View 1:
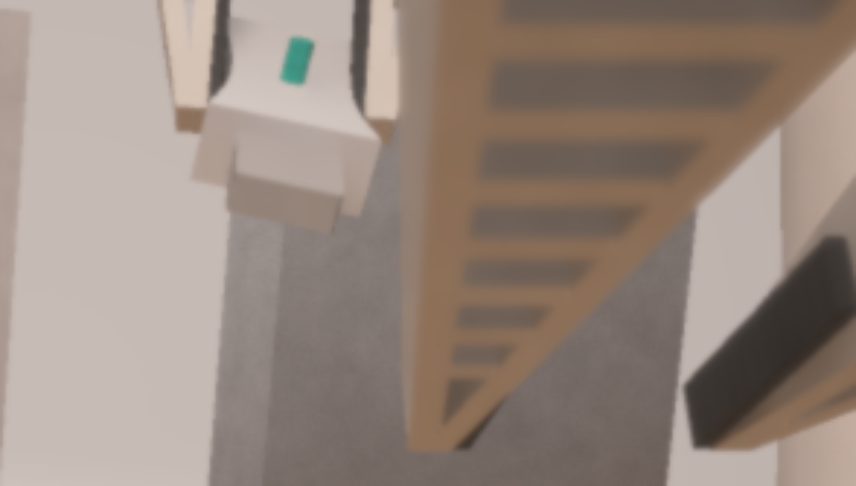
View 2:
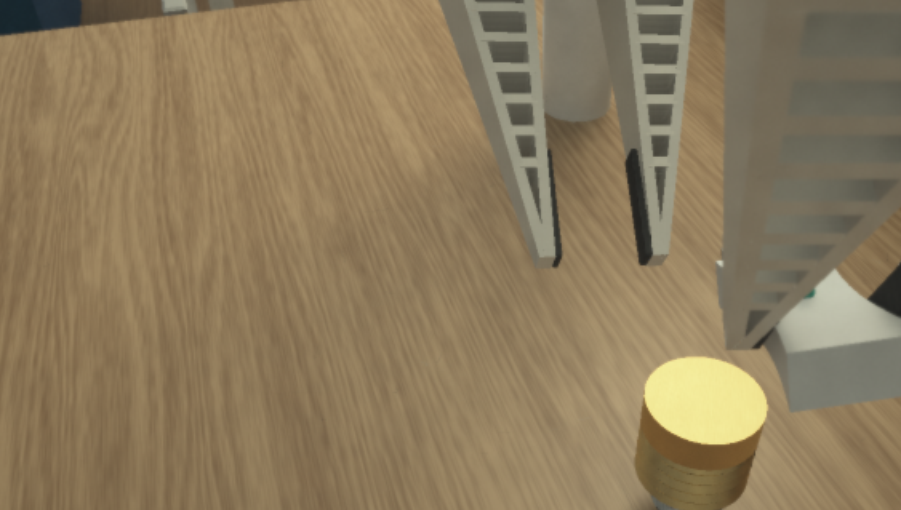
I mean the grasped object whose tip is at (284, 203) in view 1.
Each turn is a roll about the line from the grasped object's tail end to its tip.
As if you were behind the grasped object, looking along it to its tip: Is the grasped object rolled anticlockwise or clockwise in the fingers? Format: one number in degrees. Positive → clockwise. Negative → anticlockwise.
-9

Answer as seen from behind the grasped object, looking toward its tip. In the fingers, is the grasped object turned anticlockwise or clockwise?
anticlockwise

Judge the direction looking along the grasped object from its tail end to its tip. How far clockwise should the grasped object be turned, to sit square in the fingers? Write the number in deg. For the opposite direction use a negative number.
9

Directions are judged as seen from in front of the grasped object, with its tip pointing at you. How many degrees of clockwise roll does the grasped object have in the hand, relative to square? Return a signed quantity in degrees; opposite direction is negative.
9

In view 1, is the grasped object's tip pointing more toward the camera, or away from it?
toward
